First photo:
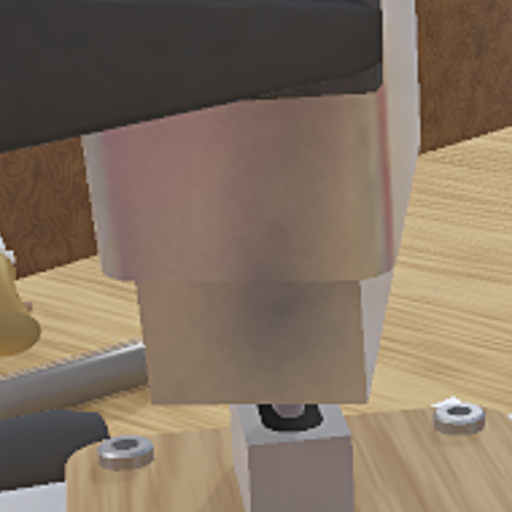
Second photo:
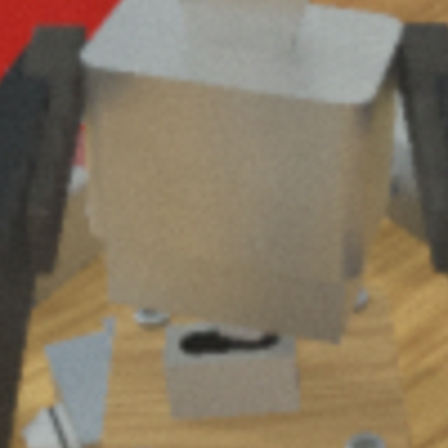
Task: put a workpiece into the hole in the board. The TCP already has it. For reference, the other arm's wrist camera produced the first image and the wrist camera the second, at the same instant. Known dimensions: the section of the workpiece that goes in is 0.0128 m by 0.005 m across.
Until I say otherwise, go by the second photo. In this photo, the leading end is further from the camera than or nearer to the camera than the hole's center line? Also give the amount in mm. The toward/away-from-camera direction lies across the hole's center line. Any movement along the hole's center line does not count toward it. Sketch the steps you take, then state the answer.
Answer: The second photo: leading end at [240, 333], hole at [229, 340]
The first photo: leading end at [293, 402], hole at [286, 403]
Let g be the gap along the axis, d the offset away from the second photo's camera, and s the offset to the right in the second photo
s ≈ 1.5 mm
In the second photo it looks 0.7 mm out along the axis: 0.81 g + 0.59 d = 0.7
In the first photo it looks 0.6 mm across the axis (right is positive): 0.98 d + 0.19 s = 0.6
Solving: g = 0.6 mm, d = 0.3 mm
So: Further, 0.3 mm

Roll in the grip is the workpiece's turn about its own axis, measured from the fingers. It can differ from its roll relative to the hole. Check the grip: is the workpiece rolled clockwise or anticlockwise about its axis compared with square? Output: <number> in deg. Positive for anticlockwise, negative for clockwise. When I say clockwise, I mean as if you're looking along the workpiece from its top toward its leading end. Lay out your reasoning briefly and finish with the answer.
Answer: Across its leading end, its midline runs from [220, 329] to [260, 337]
Square in the fingers, that would run from [219, 333] to [261, 333]
So it's rolled about 16° clockwise
So: -16

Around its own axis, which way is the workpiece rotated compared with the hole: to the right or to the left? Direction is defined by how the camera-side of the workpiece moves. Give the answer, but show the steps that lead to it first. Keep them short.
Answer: Across its leading end, its midline runs from [220, 329] to [260, 337]
Matched to the hole, that would run from [219, 333] to [261, 333]
So it's rolled about 16° to the left
So: Left

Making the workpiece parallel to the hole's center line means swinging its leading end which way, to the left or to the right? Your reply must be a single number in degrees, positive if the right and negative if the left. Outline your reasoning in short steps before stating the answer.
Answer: Leading end at [240, 333]
30 mm back along its center line: [243, 130]
If it were straight, that would be at [214, 125]
The difference has a component of 27.9 px to the right
At about 8.64 px/mm, that's 27.9 / 8.64 = 3.2 mm
Its top leans asin(3.2 / 30) = 6° that way, so its leading end points to the left
So: 6

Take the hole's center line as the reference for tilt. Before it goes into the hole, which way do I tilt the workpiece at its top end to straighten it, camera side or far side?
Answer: Far side

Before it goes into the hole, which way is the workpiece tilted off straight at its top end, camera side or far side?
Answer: Camera side
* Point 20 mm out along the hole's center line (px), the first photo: [274, 178]
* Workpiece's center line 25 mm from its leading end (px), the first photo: [269, 123]
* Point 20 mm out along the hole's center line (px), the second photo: [211, 206]
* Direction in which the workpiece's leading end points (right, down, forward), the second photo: [-0.01, 0.87, 0.50]
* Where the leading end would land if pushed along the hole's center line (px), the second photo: [241, 337]
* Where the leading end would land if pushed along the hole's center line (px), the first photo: [293, 409]
